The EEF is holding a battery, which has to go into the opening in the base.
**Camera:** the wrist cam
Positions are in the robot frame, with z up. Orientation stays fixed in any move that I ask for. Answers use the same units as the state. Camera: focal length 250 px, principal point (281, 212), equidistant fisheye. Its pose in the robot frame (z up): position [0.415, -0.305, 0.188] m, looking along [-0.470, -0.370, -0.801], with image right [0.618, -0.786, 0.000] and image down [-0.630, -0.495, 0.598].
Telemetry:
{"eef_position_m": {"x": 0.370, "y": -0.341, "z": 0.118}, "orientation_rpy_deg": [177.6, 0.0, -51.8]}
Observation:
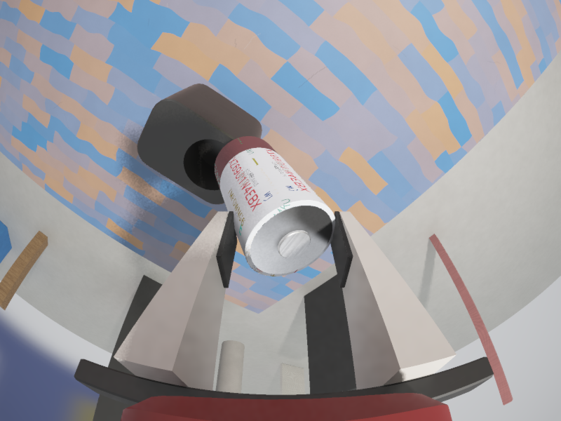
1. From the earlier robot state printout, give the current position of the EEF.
{"x": 0.370, "y": -0.341, "z": 0.118}
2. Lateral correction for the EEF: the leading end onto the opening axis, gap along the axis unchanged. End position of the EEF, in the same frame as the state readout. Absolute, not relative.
{"x": 0.352, "y": -0.326, "z": 0.118}
